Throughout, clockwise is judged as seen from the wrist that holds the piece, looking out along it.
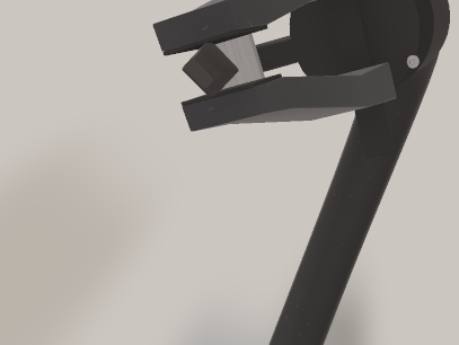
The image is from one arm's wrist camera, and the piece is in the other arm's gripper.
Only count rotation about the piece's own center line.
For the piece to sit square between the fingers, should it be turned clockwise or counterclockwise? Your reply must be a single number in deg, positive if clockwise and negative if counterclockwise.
-28.5
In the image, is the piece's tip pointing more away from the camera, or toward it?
Toward
